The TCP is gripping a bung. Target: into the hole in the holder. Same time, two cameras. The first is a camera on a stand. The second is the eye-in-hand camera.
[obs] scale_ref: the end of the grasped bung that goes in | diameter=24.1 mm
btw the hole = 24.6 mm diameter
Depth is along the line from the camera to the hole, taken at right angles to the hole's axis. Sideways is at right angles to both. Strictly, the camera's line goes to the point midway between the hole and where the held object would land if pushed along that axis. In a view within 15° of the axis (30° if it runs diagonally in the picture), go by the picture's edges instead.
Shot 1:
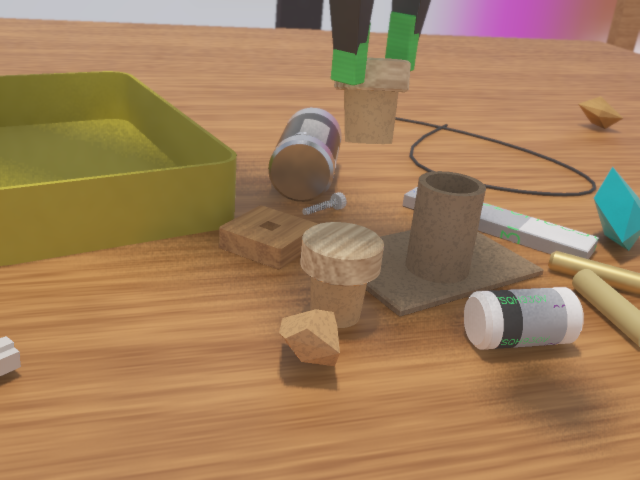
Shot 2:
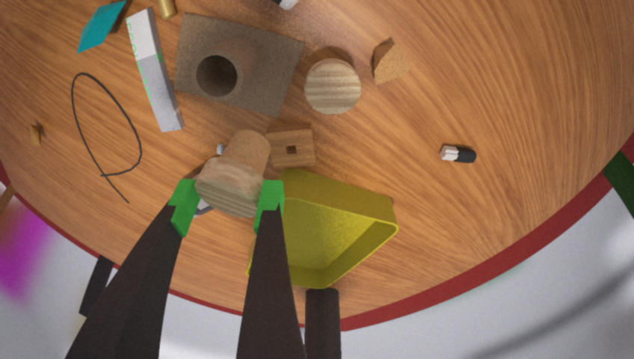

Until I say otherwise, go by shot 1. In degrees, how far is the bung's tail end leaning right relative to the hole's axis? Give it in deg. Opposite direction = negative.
-5
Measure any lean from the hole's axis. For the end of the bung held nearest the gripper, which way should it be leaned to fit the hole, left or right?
right
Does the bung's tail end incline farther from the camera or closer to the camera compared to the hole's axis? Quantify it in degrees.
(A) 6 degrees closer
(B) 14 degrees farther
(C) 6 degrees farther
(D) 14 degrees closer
B
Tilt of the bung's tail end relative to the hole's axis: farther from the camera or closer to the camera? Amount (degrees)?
14 degrees farther
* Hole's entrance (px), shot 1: (452, 183)
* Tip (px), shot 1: (368, 142)
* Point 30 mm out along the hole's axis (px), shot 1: (463, 120)
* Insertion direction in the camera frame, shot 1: [-0.09, 0.90, 0.43]
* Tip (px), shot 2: (251, 144)
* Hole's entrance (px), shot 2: (216, 76)
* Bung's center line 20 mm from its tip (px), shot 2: (238, 172)
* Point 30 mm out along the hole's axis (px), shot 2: (192, 99)
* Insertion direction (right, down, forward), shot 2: [-0.01, -0.69, 0.72]
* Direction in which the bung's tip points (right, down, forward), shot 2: [0.18, -0.80, 0.57]
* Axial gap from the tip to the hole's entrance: 14.3 mm
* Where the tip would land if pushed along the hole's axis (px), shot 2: (257, 130)
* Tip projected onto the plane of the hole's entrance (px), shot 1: (364, 171)
